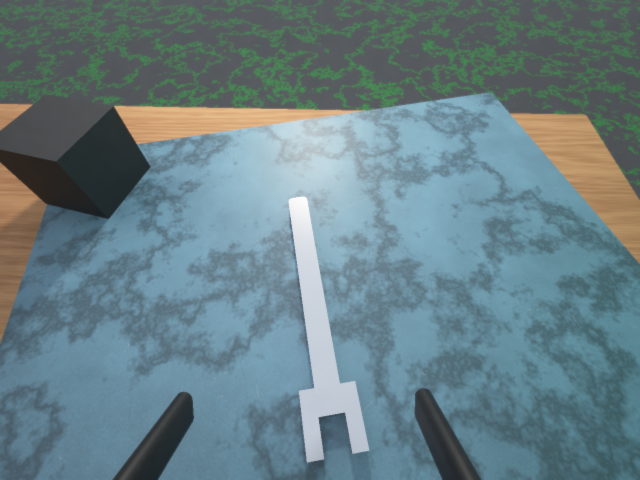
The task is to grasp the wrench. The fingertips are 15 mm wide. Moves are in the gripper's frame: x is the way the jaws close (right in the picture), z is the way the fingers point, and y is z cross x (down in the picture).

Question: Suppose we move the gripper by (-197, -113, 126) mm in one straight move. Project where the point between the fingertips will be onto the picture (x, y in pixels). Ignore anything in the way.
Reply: (58, 175)

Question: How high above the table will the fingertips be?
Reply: 36 mm

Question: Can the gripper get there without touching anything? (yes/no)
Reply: yes
